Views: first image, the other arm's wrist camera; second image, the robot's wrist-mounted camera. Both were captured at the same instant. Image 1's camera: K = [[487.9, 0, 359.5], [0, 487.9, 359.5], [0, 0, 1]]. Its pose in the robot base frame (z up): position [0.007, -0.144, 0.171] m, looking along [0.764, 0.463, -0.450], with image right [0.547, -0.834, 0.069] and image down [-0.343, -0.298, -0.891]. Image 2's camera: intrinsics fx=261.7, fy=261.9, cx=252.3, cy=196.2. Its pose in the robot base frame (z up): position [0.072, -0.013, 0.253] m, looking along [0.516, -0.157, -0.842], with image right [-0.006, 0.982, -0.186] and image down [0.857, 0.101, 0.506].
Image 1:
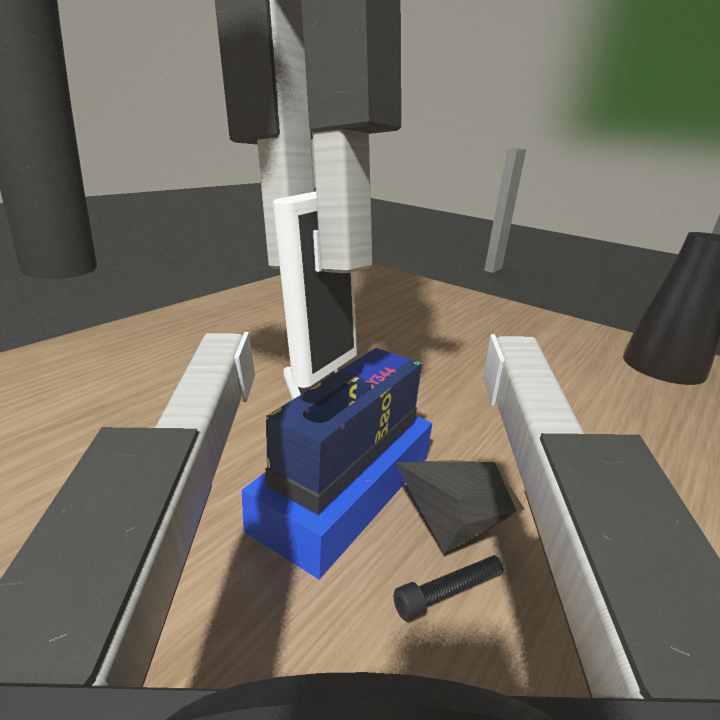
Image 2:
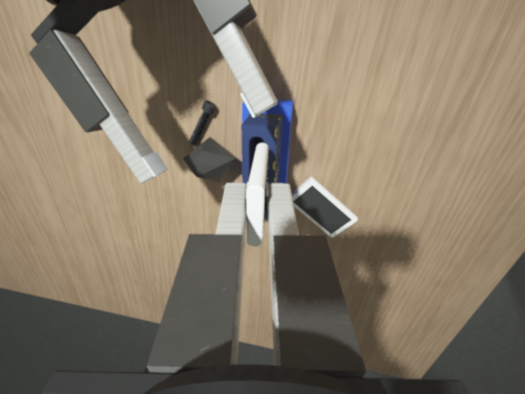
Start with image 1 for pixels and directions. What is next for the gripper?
Tilt the grasped drive's rear end 6.1° to the right, pivoting on its tip. Shift the grasped drive 6.0 mm to the right and 2.7 mm nearer to the camera. Then slide it straight in.
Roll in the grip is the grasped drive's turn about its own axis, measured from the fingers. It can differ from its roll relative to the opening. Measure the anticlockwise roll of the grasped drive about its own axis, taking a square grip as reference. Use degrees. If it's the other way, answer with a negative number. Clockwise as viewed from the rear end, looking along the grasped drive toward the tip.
-0.6
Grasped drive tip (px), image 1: (326, 369)
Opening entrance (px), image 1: (339, 399)
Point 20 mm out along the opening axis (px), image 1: (341, 357)
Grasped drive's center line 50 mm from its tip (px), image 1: (317, 250)
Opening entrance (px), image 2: (256, 161)
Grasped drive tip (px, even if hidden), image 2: (261, 167)
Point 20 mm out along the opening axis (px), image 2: (251, 172)
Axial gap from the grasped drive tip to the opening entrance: 13.0 mm
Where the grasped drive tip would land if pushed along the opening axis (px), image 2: (264, 160)
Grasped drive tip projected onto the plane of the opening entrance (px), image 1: (325, 395)
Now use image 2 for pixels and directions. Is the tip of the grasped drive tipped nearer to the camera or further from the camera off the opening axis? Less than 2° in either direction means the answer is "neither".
Further
